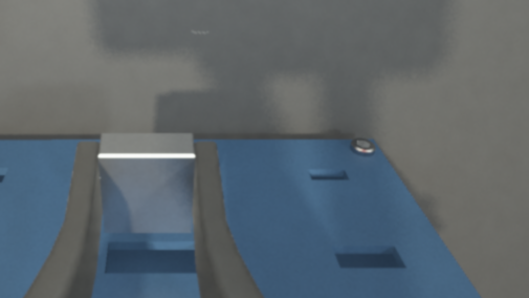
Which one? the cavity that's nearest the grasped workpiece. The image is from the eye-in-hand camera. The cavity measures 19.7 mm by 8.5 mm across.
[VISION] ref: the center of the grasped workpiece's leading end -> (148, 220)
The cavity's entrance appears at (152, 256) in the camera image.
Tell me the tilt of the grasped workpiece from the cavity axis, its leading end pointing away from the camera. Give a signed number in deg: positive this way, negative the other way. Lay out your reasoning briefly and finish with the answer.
If it were straight, the grasped workpiece would be seen about 47° from end-on
It's seen about 38° from end-on
Its rear end leans 47 - 38 = 9° nearer to the camera, so its leading end points further from the camera
Answer: +9
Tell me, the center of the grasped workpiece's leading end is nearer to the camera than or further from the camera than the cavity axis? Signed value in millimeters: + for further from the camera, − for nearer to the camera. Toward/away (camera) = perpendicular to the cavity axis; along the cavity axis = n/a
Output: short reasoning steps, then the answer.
Leading end at (148, 220), cavity at (152, 256)
Gap along the axis ≈ 10.3 mm
Pushed straight in, it lands at (148, 258)
Its miss has a component of 1.5 px nearer to the camera
Scale that way ≈ 3.77 px/mm
Offset = 1.5 / 3.77 = 0.4 mm
Answer: -0.4
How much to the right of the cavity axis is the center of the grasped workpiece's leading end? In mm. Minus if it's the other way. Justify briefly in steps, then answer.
Leading end at (148, 220), cavity at (152, 256)
Gap along the axis ≈ 10.3 mm
Pushed straight in, it lands at (148, 258)
Its miss has a component of 4.2 px to the left
Scale that way ≈ 4.7 px/mm
Offset = 4.2 / 4.7 = 0.9 mm
Answer: -0.9
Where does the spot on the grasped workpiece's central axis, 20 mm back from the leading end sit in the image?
(146, 148)
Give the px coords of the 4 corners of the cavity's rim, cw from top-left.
(108, 241), (197, 241), (200, 273), (104, 273)
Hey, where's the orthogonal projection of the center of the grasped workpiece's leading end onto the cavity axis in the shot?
(152, 219)
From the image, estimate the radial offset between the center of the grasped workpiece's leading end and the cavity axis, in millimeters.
1.0 mm
